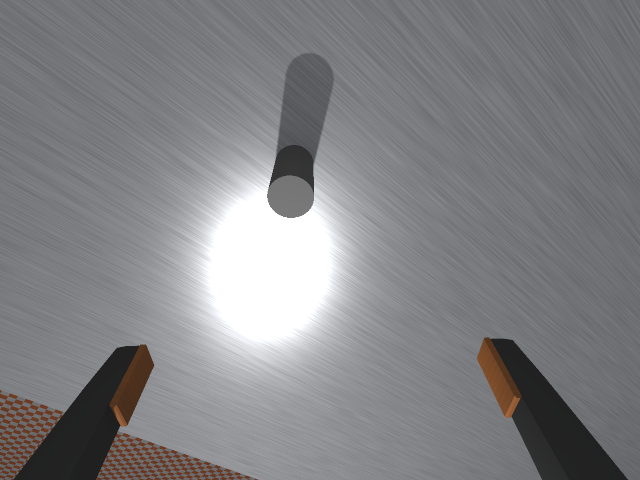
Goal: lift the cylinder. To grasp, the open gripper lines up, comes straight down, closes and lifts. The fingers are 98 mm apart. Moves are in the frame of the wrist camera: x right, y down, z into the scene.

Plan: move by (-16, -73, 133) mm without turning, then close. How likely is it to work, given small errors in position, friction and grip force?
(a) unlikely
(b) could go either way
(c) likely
c

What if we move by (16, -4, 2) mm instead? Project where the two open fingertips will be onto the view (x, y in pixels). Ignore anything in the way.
(208, 338) and (529, 332)

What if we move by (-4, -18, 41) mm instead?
(188, 278) and (425, 274)
